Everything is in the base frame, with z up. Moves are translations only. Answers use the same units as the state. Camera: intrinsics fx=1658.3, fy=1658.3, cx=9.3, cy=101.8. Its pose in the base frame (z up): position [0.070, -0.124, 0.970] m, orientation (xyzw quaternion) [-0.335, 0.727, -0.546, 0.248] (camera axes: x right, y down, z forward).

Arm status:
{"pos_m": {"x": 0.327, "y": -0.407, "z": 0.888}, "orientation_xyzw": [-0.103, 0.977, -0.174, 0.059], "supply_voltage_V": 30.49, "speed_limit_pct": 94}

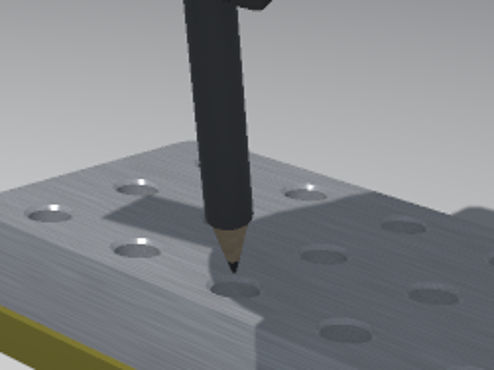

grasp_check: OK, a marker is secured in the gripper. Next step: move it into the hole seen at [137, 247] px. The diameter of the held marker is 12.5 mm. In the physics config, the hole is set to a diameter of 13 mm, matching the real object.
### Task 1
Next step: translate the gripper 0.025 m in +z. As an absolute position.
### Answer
{"x": 0.327, "y": -0.407, "z": 0.913}
